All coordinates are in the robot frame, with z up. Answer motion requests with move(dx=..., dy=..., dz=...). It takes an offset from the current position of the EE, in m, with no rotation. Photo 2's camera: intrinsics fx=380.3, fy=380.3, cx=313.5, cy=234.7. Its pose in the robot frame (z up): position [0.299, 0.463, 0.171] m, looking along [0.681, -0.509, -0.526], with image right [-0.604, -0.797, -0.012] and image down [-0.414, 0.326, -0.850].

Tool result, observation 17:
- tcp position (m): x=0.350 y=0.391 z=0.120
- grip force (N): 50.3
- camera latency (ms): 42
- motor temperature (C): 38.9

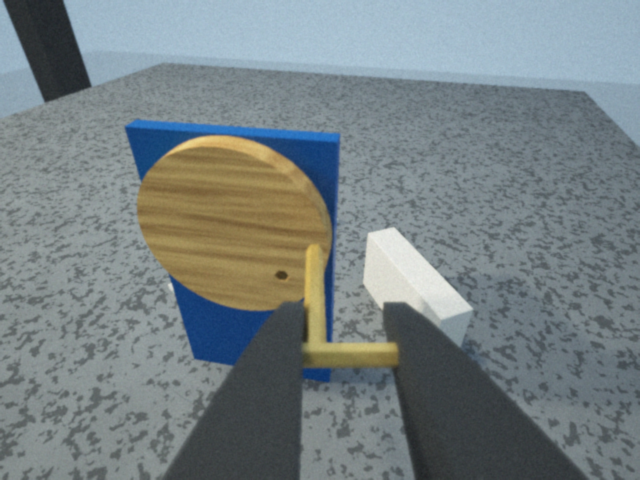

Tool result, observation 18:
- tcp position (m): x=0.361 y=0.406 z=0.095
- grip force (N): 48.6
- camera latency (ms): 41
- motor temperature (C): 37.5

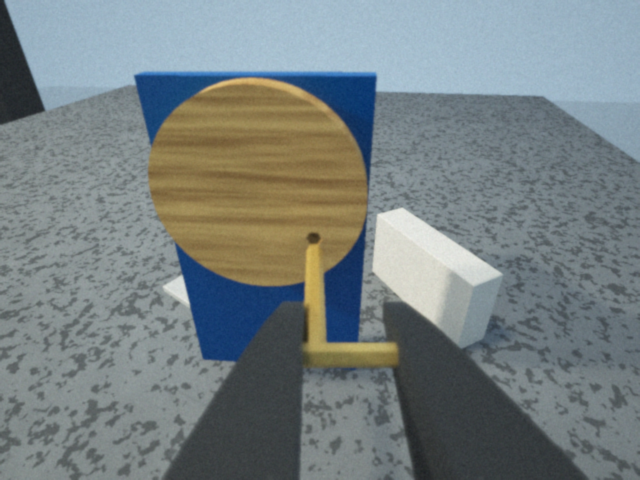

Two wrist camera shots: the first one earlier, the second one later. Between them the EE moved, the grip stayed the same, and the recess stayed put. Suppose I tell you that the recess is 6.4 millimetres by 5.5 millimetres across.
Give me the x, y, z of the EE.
x=0.361 y=0.406 z=0.095

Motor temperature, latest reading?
37.5 C

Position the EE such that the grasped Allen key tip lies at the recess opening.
move(dx=0.007, dy=-0.005, dz=0.000)
